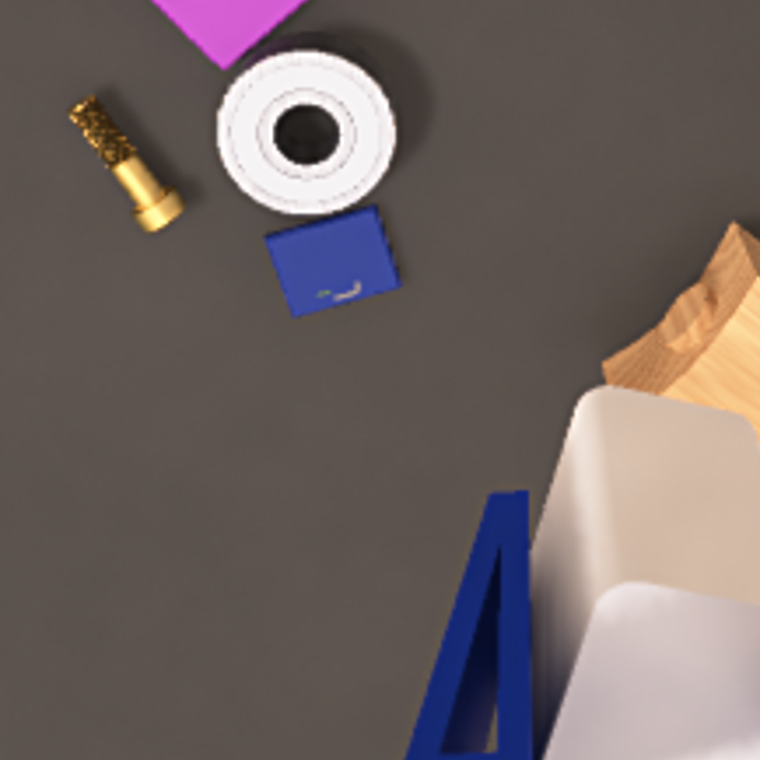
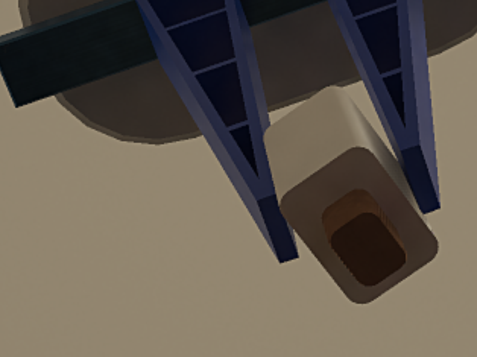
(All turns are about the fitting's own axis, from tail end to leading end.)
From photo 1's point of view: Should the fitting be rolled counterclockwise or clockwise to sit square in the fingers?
counterclockwise
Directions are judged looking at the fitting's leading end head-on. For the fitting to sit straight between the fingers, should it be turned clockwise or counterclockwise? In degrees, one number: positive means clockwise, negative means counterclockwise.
17
